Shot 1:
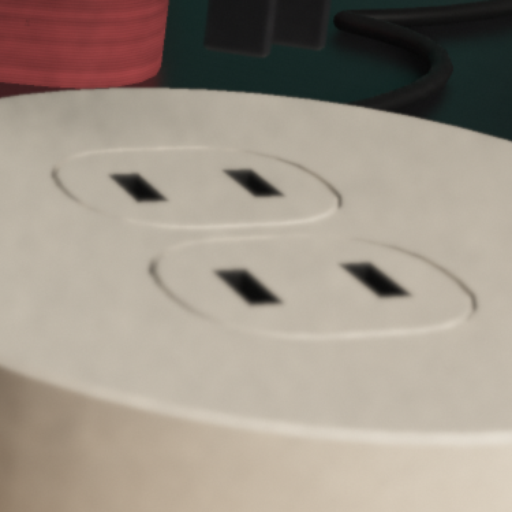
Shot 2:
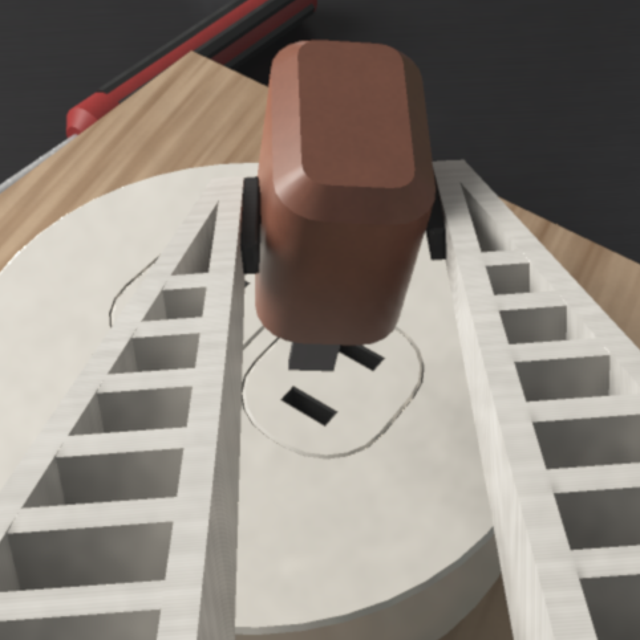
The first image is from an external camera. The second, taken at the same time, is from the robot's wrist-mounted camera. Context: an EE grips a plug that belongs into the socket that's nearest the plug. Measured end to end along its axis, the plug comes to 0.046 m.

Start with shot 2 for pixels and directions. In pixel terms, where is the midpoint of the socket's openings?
[333, 378]
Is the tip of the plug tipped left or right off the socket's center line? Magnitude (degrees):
5° left
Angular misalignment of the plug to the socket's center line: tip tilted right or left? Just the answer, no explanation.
Left
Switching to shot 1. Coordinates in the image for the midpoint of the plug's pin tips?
[264, 49]
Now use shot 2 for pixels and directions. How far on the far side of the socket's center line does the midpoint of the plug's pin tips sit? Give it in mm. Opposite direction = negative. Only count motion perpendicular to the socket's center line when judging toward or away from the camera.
-3.0
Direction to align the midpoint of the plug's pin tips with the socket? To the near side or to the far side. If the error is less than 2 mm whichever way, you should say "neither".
Far side
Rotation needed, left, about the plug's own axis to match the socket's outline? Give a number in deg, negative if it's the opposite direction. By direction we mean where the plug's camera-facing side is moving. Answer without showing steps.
38
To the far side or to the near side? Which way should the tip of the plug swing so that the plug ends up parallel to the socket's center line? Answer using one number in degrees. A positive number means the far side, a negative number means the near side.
-7
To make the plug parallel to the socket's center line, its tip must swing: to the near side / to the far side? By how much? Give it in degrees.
7° to the near side
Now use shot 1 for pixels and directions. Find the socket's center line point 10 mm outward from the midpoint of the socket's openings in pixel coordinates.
[208, 89]
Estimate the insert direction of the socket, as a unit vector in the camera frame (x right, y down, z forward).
[-0.07, 0.90, 0.43]
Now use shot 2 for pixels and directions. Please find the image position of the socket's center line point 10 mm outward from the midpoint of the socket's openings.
[336, 334]
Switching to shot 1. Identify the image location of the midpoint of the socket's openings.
[196, 185]
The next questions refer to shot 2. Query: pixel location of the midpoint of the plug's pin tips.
[309, 329]
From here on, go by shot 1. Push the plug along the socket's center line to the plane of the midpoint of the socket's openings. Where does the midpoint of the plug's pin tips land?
[245, 189]
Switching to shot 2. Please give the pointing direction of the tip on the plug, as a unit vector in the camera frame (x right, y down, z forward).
[-0.13, 0.65, 0.75]
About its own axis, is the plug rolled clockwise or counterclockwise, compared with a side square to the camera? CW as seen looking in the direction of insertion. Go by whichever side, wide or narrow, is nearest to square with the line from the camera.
Counterclockwise
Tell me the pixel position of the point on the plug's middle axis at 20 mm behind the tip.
[326, 244]
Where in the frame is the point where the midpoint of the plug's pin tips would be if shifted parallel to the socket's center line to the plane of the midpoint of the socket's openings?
[306, 392]
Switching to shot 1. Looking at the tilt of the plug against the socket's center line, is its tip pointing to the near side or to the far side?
Near side
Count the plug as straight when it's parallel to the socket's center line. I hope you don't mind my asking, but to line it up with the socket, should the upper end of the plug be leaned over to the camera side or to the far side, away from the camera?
Camera side
